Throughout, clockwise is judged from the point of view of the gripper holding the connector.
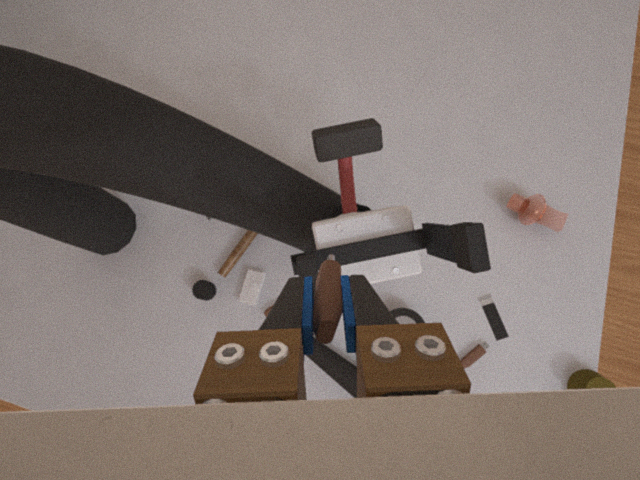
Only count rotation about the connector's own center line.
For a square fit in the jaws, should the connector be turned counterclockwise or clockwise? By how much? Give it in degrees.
counterclockwise, 18.4 degrees
